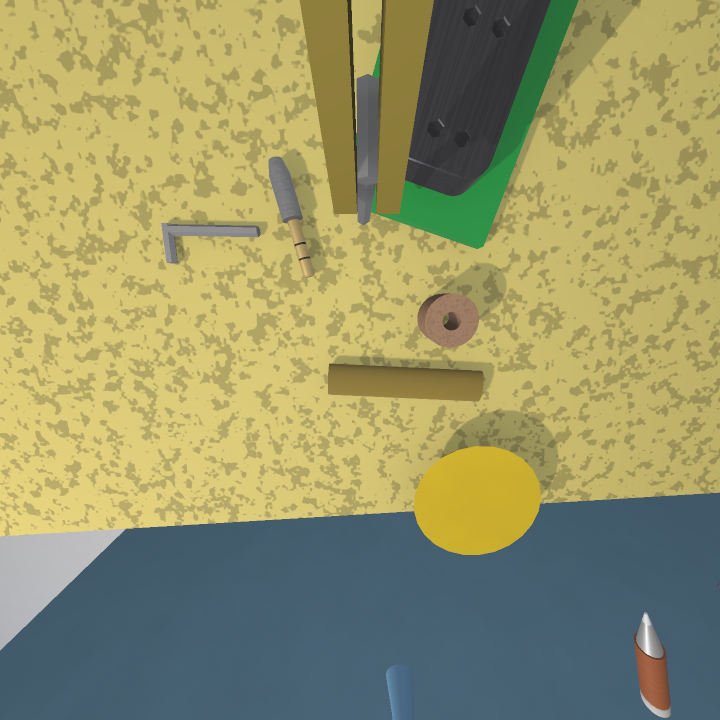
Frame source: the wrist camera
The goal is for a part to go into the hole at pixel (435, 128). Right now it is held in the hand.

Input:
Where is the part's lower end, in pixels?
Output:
(363, 218)
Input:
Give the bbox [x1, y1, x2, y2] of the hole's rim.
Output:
[428, 119, 443, 136]
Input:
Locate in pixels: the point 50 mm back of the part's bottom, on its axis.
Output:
(367, 165)
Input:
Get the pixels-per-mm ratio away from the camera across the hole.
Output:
2.8
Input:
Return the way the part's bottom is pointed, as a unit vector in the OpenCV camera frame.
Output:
[-0.03, -0.24, 0.97]
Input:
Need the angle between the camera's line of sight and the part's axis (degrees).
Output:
13 degrees
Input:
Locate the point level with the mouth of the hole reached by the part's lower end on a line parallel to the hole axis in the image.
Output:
(363, 222)
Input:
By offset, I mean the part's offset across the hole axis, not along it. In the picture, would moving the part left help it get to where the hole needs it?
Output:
No
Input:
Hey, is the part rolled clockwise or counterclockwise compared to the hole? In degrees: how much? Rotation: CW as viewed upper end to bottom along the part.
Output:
counterclockwise, 18 degrees
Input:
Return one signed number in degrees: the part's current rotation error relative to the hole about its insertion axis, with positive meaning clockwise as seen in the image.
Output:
-18
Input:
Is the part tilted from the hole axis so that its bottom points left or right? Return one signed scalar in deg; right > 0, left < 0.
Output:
-2
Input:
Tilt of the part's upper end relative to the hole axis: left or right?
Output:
right
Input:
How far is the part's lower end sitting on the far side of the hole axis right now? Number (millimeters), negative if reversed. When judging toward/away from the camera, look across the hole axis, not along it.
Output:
-42.9
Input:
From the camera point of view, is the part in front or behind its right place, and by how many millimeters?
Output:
In front, 42.9 mm
